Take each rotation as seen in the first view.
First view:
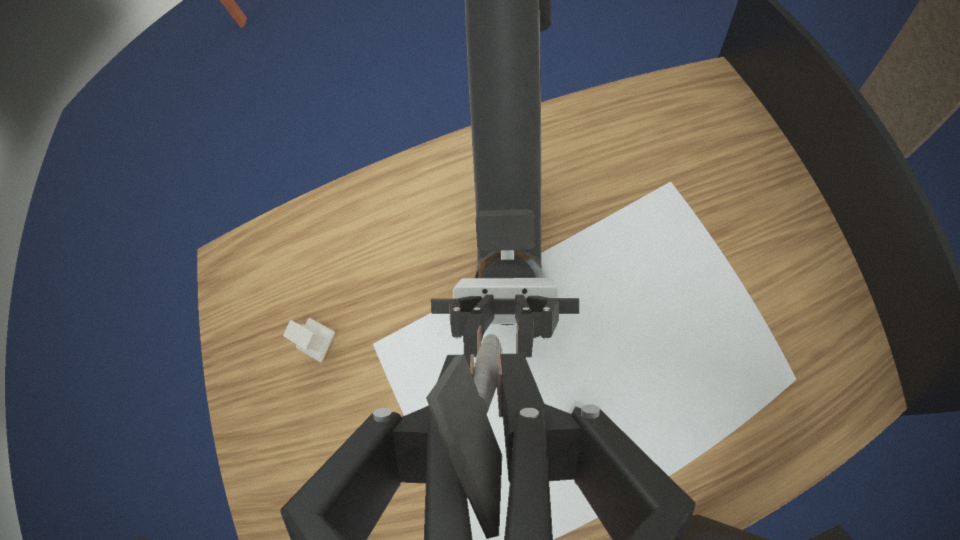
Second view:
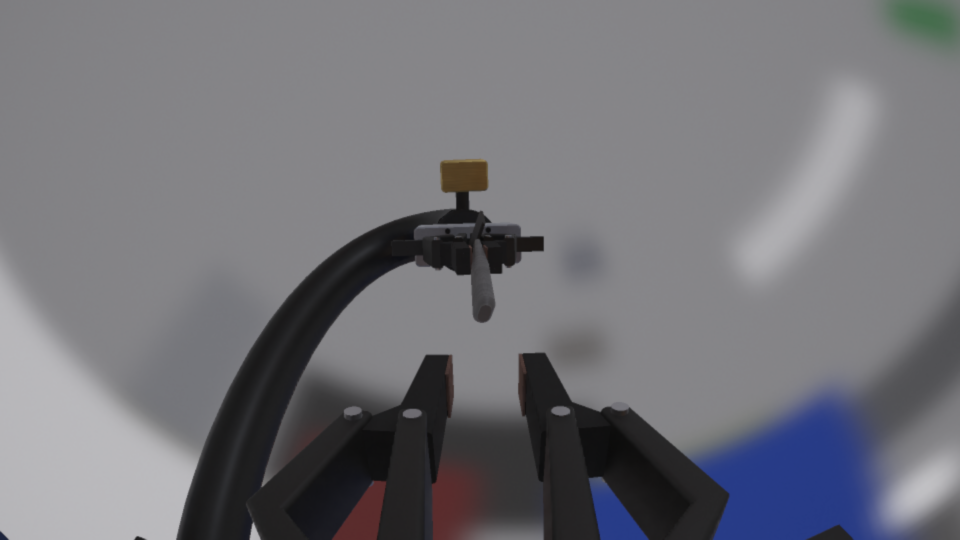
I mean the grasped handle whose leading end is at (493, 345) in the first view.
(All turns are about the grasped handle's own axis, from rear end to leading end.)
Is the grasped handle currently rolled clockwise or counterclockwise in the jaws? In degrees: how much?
19 degrees counterclockwise

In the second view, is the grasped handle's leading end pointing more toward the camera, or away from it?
toward

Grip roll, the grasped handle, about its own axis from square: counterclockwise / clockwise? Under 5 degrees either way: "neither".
counterclockwise
